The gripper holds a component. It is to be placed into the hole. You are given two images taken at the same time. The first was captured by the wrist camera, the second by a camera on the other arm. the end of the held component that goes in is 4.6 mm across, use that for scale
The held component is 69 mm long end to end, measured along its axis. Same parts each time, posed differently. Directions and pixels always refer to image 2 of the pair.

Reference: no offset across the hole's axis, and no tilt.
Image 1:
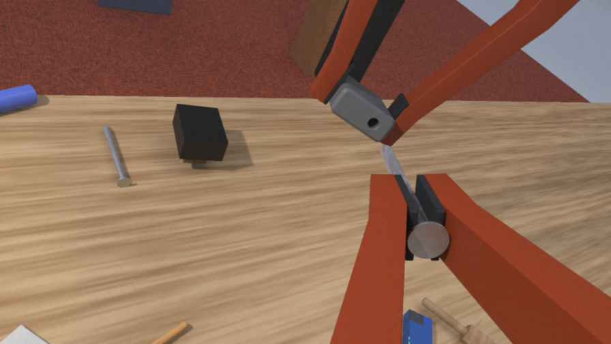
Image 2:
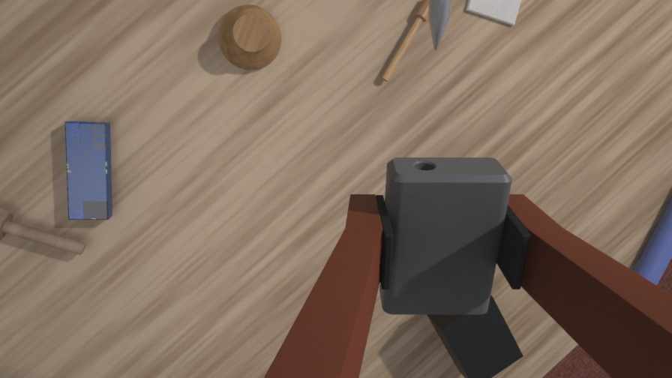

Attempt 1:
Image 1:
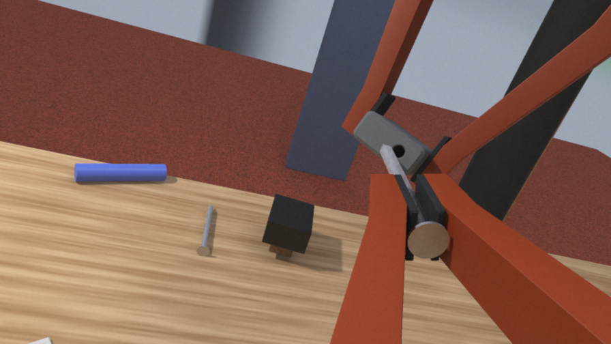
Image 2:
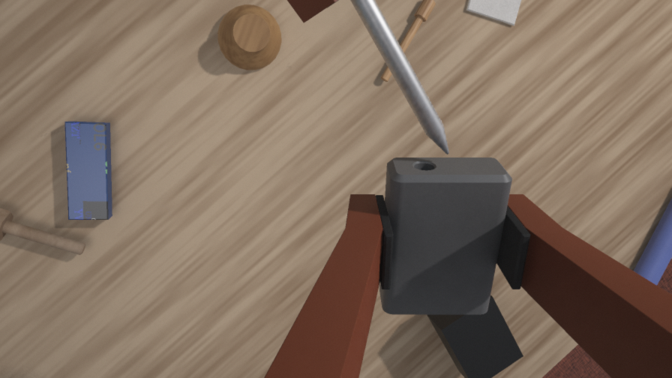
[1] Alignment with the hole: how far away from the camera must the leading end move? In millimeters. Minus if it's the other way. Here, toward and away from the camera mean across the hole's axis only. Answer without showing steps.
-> -2.6
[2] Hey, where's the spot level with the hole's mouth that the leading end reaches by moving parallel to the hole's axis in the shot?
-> [446, 163]
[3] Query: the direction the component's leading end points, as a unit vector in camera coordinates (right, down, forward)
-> [0.53, 0.80, 0.29]

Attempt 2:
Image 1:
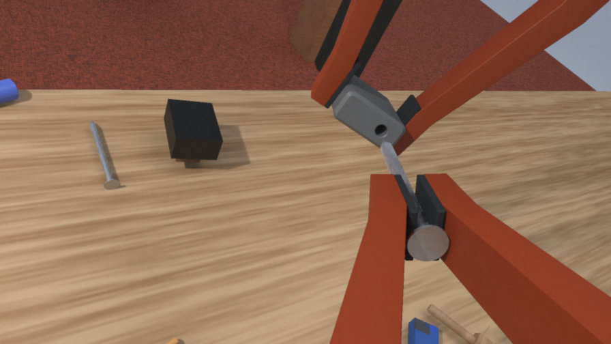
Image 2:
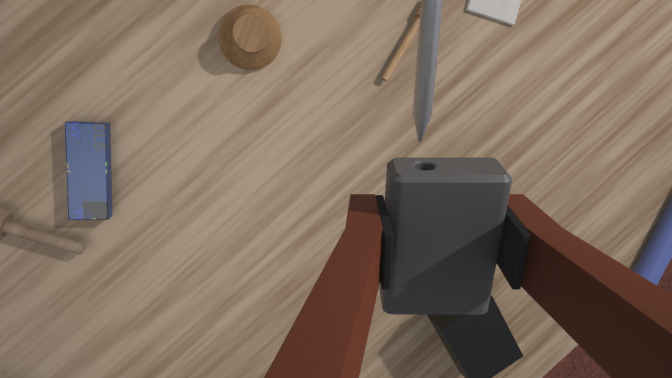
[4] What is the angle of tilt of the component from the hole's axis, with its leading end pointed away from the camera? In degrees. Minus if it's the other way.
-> 0
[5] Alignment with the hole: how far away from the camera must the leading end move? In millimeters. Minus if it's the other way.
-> -1.4
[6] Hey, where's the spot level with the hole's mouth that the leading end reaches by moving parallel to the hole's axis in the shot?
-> [417, 162]
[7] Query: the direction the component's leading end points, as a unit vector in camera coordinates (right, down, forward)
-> [0.00, 0.90, 0.44]
